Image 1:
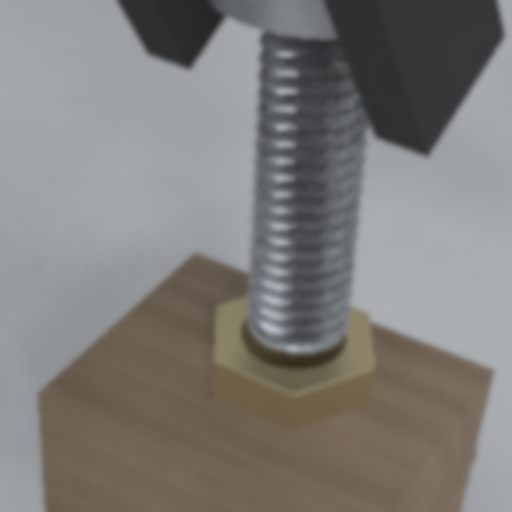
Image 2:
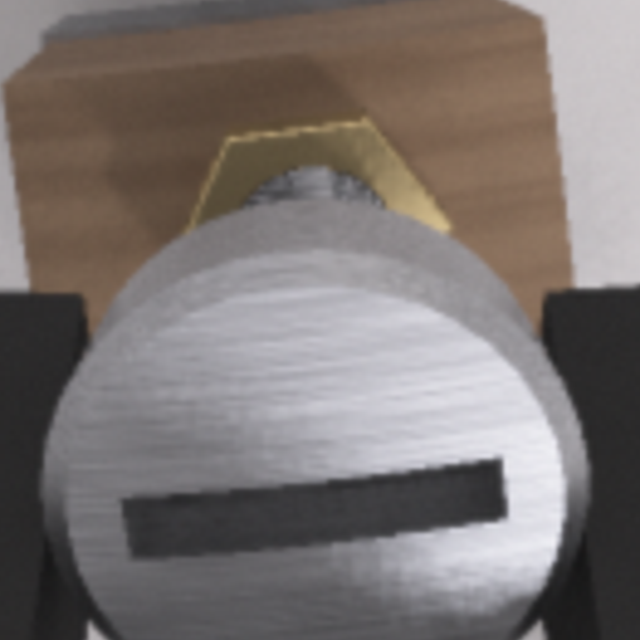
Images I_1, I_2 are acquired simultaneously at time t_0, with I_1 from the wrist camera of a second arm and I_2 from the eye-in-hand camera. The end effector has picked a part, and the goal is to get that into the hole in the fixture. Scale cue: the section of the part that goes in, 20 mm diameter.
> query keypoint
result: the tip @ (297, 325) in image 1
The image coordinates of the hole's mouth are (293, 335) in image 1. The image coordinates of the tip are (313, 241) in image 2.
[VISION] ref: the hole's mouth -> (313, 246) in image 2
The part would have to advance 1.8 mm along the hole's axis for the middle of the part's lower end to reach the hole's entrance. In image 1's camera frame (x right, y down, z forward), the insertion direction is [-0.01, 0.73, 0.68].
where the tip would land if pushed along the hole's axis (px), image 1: (296, 332)
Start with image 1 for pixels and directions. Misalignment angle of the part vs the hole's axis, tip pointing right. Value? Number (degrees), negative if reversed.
+2
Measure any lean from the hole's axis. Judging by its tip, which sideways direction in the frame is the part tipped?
Right
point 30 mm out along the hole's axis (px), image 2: (325, 313)
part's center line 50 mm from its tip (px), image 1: (314, 85)
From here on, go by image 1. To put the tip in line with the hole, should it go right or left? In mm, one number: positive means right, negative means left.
-0.5
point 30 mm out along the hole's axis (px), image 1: (307, 203)
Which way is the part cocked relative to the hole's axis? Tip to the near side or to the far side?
near side
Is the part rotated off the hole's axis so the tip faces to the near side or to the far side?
near side
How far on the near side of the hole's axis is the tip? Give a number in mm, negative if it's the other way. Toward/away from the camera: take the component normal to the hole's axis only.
-0.9
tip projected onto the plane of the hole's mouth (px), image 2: (313, 238)
